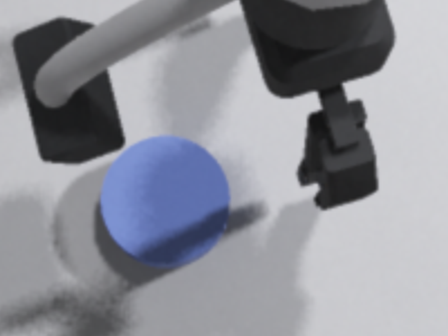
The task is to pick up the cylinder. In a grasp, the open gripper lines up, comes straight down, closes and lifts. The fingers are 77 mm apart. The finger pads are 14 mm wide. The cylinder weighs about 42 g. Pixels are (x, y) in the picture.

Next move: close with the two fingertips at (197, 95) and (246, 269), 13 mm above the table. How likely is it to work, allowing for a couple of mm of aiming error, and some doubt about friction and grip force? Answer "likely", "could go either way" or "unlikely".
could go either way
